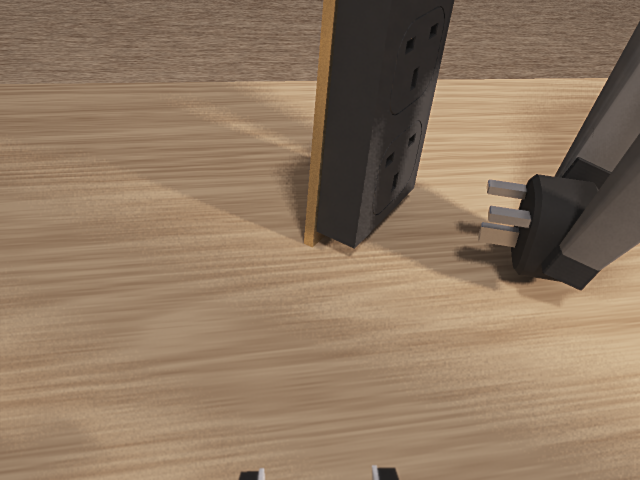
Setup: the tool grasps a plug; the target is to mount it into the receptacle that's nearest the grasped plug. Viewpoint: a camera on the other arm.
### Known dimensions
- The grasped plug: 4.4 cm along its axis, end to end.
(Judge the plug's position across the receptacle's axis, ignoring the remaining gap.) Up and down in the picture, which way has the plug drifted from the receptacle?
Down
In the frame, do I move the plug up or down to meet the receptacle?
up
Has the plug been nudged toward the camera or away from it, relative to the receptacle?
Away from it
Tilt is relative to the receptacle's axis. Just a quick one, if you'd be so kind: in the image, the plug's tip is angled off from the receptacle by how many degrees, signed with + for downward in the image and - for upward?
+13°
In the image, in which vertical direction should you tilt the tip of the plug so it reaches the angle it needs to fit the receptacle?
Up
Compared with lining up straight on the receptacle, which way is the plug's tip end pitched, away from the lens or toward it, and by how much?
Toward the lens, 17°
